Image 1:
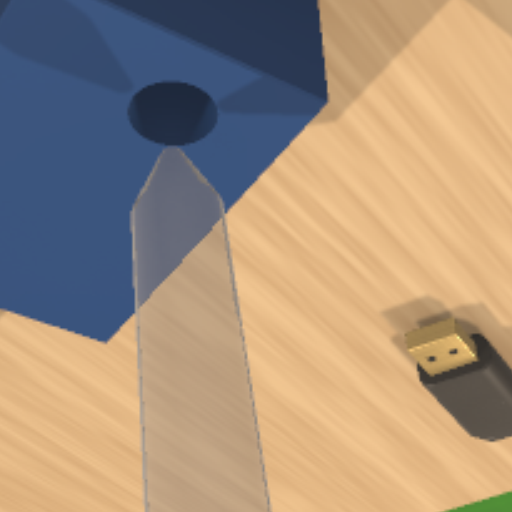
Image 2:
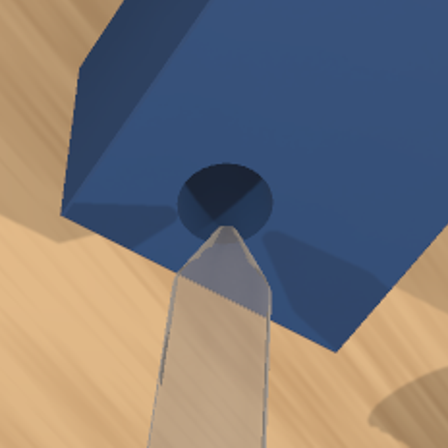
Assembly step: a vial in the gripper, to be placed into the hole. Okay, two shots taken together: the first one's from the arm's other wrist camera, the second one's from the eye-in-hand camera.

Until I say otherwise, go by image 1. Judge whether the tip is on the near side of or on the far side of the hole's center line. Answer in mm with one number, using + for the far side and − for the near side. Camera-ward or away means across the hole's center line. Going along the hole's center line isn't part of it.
0
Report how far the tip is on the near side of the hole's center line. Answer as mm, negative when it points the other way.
0
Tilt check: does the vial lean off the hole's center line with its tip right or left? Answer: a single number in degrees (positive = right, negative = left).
-7
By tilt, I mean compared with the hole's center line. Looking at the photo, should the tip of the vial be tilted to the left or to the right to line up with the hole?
To the right.
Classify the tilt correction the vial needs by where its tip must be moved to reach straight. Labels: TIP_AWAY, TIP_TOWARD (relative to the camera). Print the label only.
TIP_TOWARD
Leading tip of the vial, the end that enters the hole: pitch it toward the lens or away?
Toward the lens
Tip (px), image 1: [171, 154]
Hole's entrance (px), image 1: [172, 114]
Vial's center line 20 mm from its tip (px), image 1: [185, 290]
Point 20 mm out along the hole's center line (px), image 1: [162, 246]
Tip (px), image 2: [227, 234]
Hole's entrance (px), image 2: [224, 204]
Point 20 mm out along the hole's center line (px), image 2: [238, 318]
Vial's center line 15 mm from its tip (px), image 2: [217, 333]
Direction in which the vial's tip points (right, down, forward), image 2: [0.12, -0.45, 0.89]
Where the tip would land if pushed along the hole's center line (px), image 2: [223, 201]
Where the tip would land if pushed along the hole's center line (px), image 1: [174, 116]
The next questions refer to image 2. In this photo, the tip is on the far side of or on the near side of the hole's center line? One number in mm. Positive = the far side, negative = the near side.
0
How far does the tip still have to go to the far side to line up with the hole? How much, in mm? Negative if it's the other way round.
0
